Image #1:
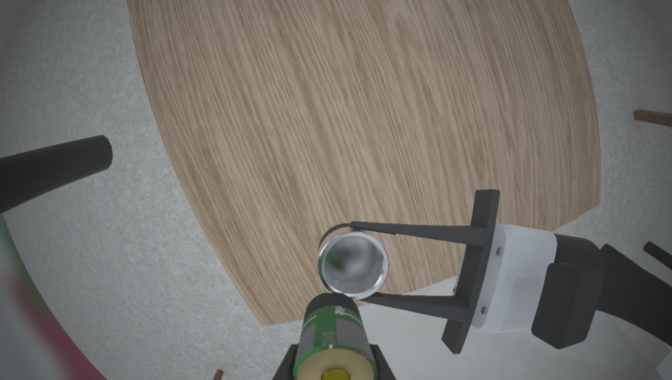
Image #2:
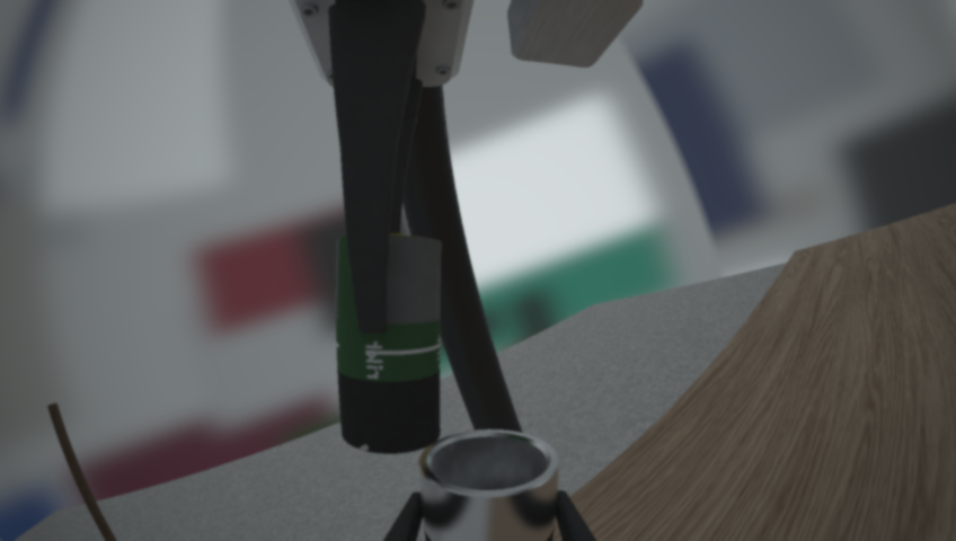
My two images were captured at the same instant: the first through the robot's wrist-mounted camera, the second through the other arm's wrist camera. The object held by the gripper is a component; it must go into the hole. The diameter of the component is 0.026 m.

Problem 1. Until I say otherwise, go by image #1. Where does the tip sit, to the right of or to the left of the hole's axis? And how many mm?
Left, 15.0 mm
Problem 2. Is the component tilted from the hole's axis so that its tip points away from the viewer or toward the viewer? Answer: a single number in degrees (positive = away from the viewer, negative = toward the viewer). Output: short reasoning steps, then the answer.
If it were straight, the component would be seen about 26° from end-on
It's seen about 24° from end-on
Its back end leans 26 - 24 = 2° toward the viewer, so its tip points away from the viewer
=> 2
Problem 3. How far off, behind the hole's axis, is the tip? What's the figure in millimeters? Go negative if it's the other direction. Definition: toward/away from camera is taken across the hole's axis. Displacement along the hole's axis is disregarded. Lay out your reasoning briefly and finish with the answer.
Image #1: tip at (332, 316), hole at (353, 267)
Image #2: tip at (391, 433), hole at (488, 457)
Let g be the gap along the axis, d the offset away from image #1's camera, and s the offset to the right in image #1
s ≈ -15.0 mm
In image #1 it looks 17.9 mm out along the axis: 0.29 g + 0.94 d + 0.2 s = 17.9
In image #2 it looks 5.6 mm out along the axis: 0.88 g - 0.18 d - 0.45 s = 5.6
Solving: g = 3.0 mm, d = 21.3 mm
=> 21.3
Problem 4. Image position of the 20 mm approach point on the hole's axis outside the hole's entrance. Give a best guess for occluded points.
(359, 280)
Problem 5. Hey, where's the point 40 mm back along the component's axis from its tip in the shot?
(334, 361)
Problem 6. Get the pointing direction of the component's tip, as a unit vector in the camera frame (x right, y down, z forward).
[-0.03, 0.06, 1.00]
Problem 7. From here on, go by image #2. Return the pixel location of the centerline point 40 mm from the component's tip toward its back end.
(388, 280)
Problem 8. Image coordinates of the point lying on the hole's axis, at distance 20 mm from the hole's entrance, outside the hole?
(488, 381)
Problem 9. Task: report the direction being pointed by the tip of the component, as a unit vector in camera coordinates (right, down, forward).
[-0.01, 1.00, -0.02]
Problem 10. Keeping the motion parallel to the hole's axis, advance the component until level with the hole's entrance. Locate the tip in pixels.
(392, 443)
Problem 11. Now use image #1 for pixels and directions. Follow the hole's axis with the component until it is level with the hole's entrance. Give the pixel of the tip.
(332, 313)
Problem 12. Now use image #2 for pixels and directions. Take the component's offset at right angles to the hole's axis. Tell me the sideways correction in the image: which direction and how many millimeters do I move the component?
Right, 24.2 mm
